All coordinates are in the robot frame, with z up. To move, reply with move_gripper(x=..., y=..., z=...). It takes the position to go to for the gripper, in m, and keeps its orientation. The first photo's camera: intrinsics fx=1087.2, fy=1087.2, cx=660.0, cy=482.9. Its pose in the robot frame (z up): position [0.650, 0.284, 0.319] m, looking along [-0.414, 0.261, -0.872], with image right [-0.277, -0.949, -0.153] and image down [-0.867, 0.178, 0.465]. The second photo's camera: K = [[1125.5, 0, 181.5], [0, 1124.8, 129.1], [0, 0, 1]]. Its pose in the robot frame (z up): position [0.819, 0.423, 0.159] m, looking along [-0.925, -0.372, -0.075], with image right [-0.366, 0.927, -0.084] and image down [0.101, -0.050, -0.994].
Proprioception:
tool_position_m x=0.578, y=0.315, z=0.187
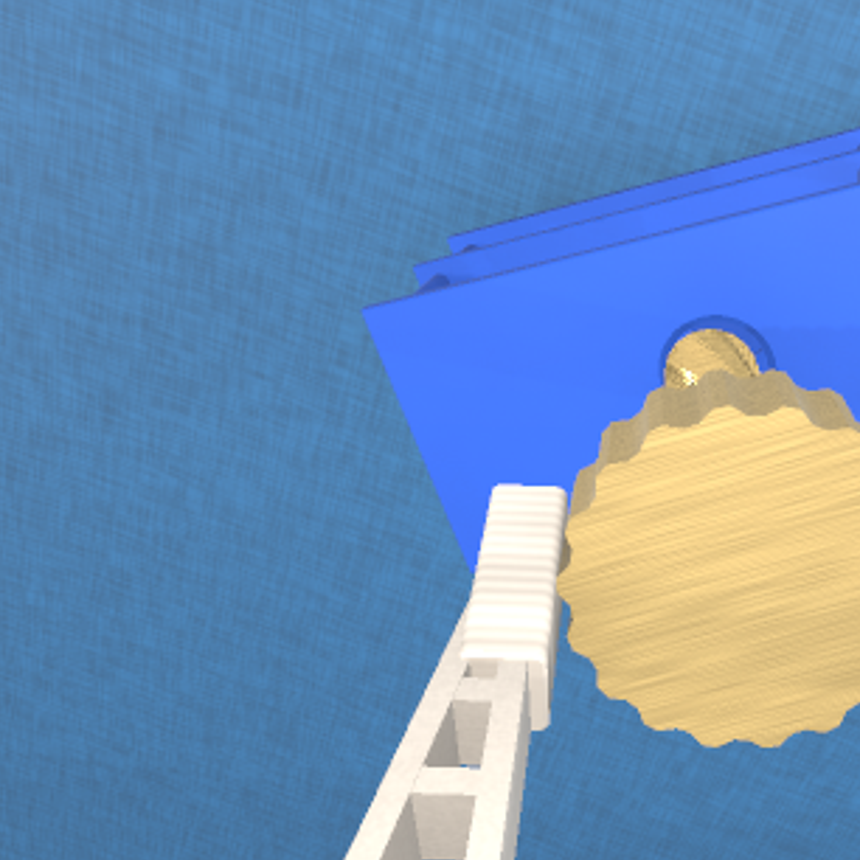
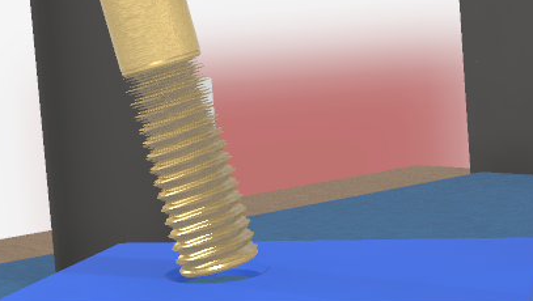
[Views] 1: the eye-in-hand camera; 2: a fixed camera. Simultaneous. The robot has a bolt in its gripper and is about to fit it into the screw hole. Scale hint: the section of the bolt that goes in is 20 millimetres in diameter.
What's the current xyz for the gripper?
x=0.578, y=0.315, z=0.187
